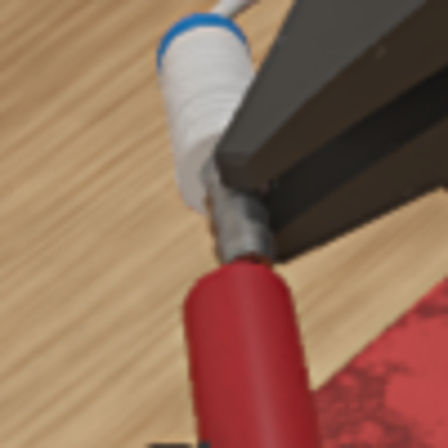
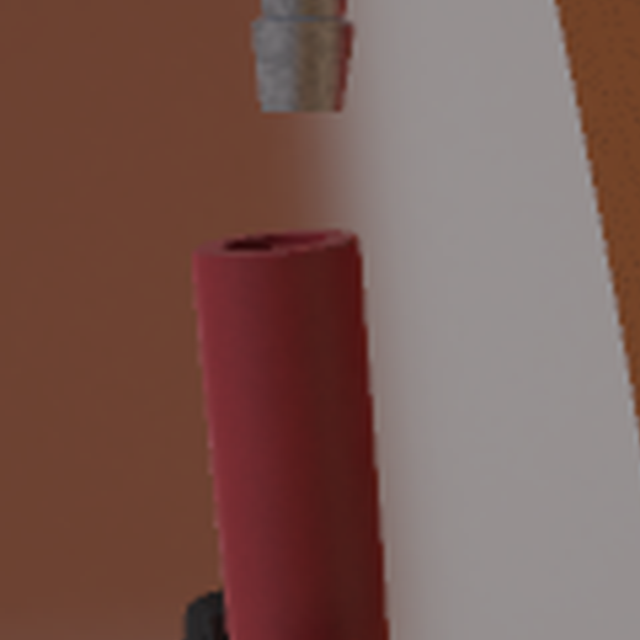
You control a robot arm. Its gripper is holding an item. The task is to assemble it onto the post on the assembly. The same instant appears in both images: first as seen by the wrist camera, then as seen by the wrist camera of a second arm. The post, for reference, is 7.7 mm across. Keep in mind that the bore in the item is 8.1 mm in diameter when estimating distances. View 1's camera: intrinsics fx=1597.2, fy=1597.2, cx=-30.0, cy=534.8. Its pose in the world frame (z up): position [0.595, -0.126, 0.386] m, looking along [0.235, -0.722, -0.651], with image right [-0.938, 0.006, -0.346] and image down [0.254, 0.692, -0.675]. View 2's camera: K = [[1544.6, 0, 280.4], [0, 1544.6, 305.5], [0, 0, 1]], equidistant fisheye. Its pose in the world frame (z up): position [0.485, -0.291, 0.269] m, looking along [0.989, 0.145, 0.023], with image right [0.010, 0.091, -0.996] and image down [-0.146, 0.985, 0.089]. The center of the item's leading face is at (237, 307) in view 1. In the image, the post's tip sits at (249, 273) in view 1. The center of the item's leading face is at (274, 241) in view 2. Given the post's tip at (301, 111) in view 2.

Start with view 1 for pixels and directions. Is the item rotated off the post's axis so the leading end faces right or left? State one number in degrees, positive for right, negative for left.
1
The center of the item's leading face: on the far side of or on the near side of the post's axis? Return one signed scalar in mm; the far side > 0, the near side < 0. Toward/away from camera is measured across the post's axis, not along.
-1.6
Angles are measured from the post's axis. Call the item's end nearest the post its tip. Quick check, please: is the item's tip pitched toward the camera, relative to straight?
Yes
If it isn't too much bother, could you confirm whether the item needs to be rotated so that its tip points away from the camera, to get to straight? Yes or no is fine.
Yes
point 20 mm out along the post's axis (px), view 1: (268, 359)
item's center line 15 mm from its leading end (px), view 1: (250, 388)
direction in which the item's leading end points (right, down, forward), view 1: [0.02, -0.69, 0.72]
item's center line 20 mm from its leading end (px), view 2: (296, 492)
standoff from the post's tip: 10.0 mm
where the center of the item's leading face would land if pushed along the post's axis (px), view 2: (277, 110)
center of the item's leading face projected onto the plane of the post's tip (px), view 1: (229, 266)
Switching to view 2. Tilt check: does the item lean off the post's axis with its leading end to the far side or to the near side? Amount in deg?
2° to the near side
